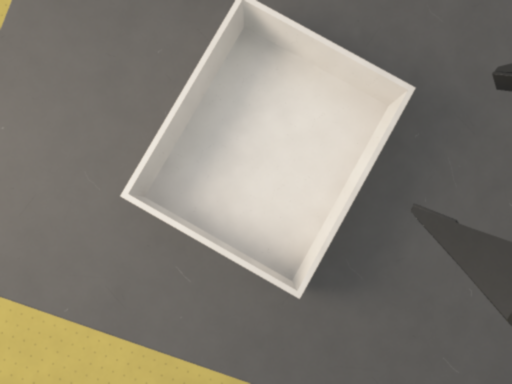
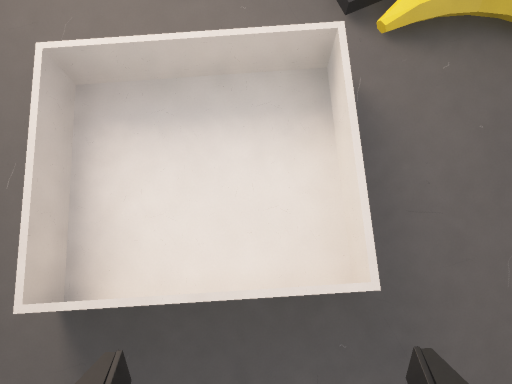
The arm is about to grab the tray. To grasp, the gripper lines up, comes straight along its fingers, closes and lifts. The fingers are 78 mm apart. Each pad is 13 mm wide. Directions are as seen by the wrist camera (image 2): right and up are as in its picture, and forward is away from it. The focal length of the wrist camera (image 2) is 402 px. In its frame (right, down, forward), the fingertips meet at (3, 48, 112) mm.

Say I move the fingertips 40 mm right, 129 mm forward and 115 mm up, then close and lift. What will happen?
It's held firmly, and lifts cleanly.

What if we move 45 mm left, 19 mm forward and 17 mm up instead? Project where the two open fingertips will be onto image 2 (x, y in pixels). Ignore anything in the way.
(8, 287) and (248, 283)

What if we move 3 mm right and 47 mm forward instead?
(172, 313) and (370, 311)

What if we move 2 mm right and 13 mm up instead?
(136, 317) and (417, 313)
